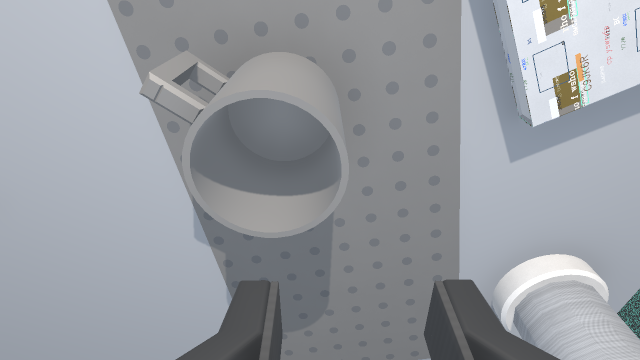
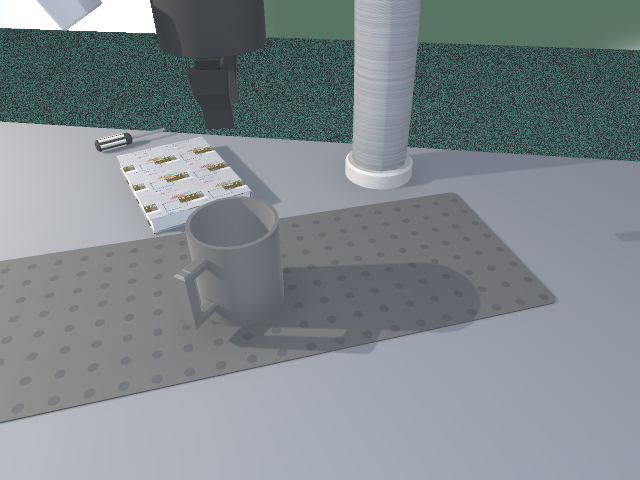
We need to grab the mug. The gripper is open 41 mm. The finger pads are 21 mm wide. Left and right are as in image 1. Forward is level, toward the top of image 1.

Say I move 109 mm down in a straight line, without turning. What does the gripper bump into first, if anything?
Nothing
